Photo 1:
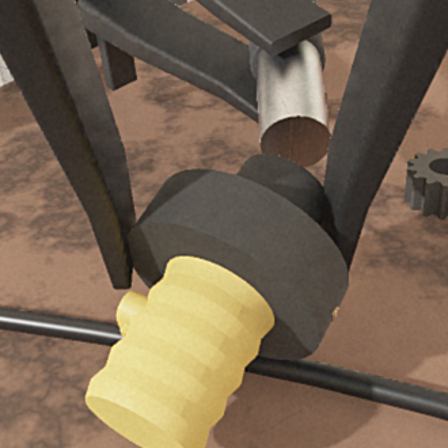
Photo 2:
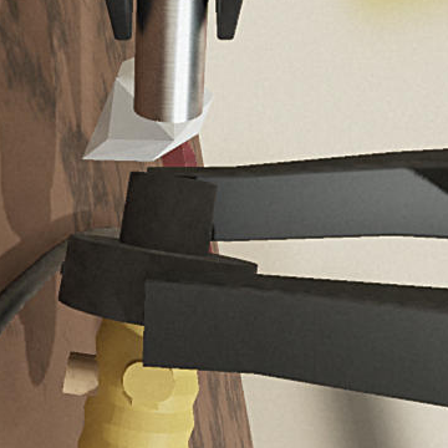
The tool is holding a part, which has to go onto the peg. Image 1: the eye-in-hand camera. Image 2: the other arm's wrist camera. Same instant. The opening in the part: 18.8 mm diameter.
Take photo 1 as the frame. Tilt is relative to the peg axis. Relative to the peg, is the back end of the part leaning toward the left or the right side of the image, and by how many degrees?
Toward the left side, 30 degrees
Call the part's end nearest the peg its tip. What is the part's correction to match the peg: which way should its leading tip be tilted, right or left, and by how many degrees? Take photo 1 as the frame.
Left, 30 degrees
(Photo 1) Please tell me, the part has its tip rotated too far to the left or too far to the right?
Too far to the right.
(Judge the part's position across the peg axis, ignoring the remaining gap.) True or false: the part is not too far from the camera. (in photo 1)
True
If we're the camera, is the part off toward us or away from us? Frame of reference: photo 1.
toward us
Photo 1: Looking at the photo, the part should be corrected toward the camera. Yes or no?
No
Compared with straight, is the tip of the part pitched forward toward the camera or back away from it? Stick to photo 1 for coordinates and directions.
The tip is pitched forward toward the camera.
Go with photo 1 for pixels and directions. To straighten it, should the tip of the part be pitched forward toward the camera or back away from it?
The tip should be pitched back away from the camera.
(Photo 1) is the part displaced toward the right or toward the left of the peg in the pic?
toward the left
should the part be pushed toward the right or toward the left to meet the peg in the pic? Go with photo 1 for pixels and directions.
toward the right
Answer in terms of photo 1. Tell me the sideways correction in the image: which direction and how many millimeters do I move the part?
Right, 3.4 mm
